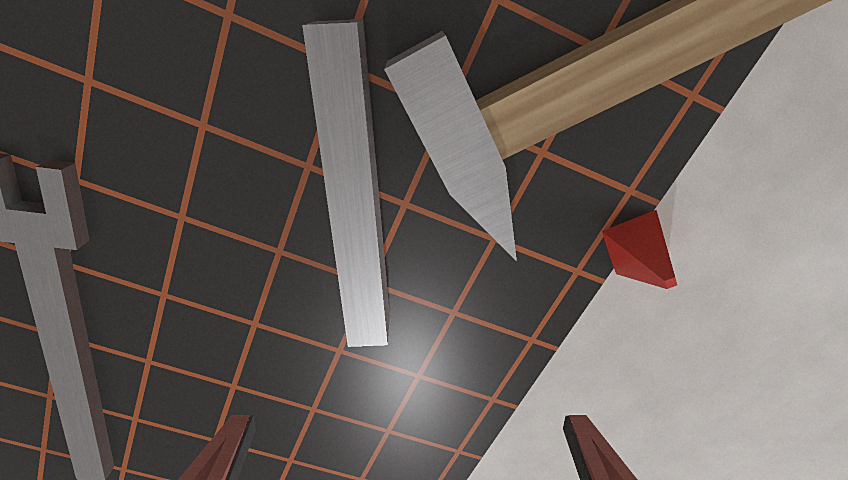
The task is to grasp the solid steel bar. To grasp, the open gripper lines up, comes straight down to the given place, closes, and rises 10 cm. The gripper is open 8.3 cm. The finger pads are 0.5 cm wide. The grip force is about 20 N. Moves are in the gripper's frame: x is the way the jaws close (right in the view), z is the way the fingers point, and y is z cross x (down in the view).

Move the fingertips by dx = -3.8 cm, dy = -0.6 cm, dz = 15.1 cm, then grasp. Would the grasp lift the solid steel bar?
Yes.

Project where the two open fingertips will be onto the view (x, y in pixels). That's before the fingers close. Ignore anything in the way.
[264, 193] and [419, 195]

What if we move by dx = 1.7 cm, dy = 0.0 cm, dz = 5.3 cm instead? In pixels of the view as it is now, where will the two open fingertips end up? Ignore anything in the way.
[345, 308] and [571, 309]

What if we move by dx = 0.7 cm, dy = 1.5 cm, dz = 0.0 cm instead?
[285, 460] and [578, 459]
